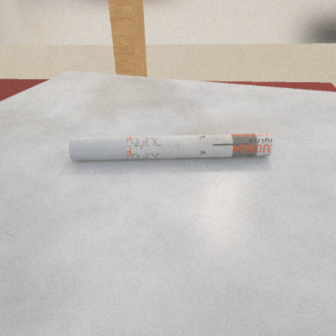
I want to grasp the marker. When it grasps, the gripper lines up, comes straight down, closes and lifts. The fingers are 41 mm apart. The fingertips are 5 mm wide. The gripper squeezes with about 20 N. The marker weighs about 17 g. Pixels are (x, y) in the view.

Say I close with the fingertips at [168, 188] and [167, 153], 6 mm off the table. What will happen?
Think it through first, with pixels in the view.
Way in: a finger hits the marker at [170, 139].
Answer: A finger hits the marker on the way in.
